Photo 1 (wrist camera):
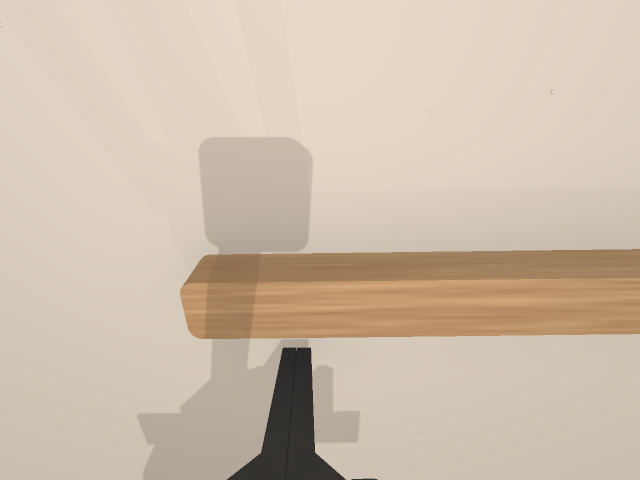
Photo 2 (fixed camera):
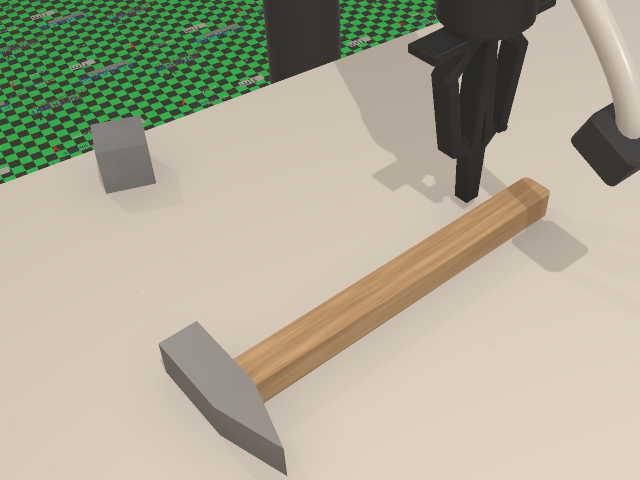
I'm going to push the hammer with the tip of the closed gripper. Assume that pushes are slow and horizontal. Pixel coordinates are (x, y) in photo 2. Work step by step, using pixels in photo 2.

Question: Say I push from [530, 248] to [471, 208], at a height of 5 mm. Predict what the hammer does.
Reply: Center of mass: [248, 372]
Looking along the push, its line passes 194 mm right of the center of mass.
Pushing on the right turns it counterclockwise.
Answer: It slides, and turns counterclockwise by about 10° (seen from above).
